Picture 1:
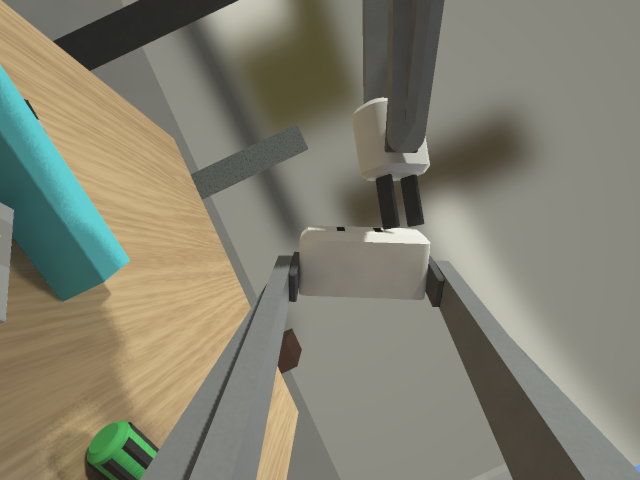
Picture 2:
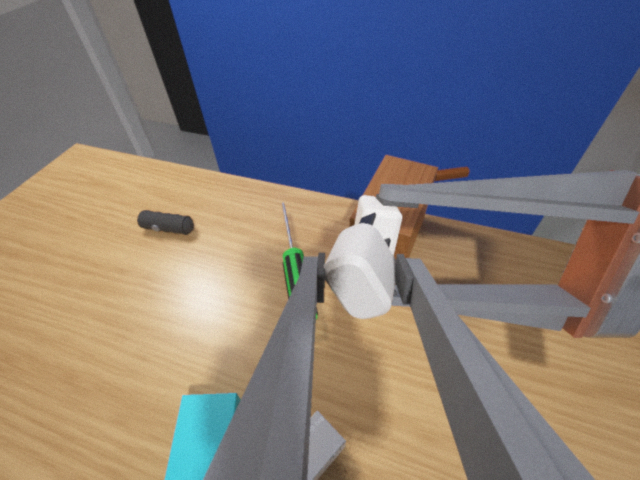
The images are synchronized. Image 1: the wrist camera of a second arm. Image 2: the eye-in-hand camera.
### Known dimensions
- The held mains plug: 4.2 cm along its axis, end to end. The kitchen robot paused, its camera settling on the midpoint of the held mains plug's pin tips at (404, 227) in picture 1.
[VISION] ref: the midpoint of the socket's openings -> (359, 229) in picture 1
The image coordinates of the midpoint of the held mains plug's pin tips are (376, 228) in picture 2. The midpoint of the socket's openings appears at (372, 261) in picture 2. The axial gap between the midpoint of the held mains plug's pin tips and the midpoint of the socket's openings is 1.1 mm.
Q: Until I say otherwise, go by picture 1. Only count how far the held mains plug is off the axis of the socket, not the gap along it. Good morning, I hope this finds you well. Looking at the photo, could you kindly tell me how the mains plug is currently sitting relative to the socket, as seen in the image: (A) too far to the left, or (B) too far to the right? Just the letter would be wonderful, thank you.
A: B
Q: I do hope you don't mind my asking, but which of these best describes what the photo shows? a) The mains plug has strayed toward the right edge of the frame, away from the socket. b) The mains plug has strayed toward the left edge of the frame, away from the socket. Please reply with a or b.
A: a
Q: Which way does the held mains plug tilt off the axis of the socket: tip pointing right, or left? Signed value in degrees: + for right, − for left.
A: +12
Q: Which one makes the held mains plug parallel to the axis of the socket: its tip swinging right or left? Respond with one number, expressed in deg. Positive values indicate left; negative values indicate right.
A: +12
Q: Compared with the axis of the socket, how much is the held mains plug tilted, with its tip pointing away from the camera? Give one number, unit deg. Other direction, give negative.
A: -13
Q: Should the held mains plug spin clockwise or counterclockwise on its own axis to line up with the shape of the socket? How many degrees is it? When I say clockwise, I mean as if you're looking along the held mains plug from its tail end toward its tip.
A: 39° clockwise
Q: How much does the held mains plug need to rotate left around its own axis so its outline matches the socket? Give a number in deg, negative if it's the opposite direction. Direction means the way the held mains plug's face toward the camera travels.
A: +39
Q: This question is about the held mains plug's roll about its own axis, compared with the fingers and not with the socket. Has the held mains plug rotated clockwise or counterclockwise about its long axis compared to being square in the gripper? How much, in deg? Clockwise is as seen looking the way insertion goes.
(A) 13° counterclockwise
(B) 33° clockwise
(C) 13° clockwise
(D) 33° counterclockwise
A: D
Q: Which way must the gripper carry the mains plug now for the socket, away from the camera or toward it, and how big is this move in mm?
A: Toward the camera, 4 mm.
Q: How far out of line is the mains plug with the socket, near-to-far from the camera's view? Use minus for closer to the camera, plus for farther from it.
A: +4 mm
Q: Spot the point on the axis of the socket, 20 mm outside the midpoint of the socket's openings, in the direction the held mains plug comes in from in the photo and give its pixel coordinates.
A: (362, 170)
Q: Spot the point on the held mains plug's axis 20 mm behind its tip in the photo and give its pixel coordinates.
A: (395, 170)
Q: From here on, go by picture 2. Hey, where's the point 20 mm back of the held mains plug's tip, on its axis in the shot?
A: (367, 254)
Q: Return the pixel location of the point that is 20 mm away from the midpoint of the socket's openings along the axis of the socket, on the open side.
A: (378, 284)
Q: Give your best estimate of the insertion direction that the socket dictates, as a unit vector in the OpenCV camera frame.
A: [0.03, -0.39, 0.92]
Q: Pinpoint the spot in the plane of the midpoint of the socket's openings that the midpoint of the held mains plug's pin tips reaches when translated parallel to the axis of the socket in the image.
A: (376, 227)
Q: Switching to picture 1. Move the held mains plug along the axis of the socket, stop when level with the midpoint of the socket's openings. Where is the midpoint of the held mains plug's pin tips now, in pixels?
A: (403, 230)
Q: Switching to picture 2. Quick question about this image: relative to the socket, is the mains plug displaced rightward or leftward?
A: It's displaced rightward.
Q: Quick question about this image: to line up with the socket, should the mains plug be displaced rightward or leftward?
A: It should be displaced leftward.
